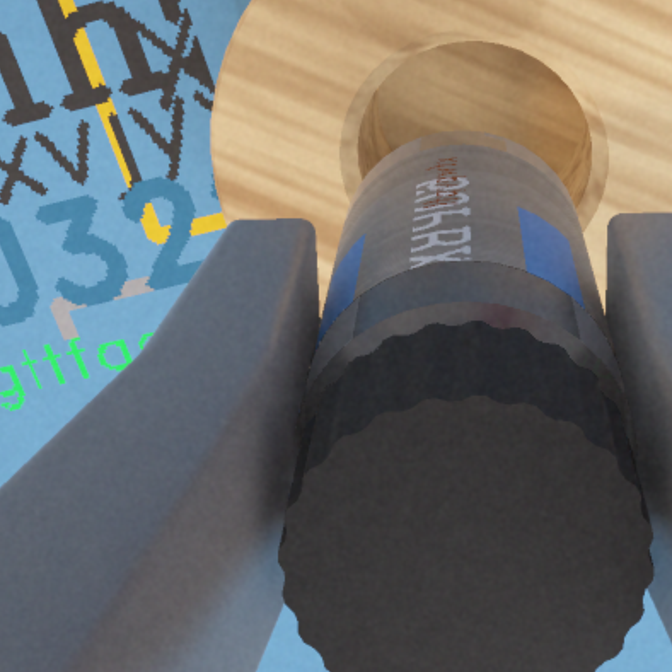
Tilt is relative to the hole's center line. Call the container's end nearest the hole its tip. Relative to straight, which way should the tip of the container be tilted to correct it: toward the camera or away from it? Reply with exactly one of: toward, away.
toward
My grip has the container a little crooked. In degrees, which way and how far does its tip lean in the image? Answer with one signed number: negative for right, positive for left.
3°
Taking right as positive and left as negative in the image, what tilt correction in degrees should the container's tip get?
3°
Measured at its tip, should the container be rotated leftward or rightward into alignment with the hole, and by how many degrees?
Rightward, 3°
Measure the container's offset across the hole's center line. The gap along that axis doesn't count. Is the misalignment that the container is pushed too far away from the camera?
Yes
